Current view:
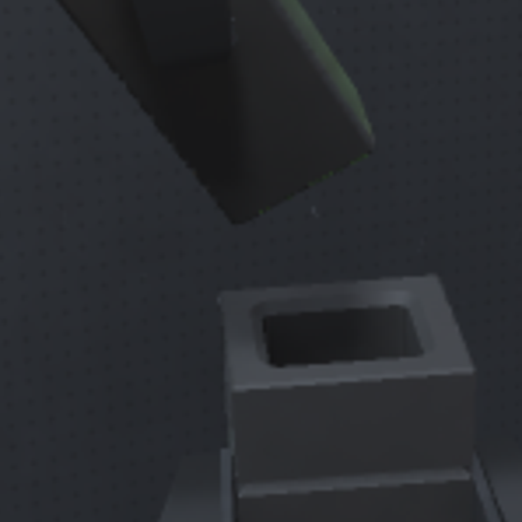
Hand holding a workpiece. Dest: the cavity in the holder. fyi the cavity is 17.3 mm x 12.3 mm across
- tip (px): (298, 161)
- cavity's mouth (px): (340, 327)
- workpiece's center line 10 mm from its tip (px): (249, 92)
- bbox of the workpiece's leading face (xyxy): [231, 100, 371, 223]
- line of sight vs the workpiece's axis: 55°
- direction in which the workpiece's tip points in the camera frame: [0.53, 0.64, 0.56]
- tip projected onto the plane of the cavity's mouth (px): (306, 377)
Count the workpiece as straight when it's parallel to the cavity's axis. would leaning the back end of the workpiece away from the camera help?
yes
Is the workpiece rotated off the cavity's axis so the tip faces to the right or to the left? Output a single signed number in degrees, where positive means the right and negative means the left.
27
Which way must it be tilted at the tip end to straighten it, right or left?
left
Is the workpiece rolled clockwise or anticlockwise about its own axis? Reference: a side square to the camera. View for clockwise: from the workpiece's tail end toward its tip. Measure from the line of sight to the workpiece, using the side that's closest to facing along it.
clockwise
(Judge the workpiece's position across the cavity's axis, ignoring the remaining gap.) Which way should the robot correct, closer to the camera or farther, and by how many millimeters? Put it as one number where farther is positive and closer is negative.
+10.3 mm
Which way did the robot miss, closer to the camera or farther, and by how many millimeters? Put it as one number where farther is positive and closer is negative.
-10.3 mm
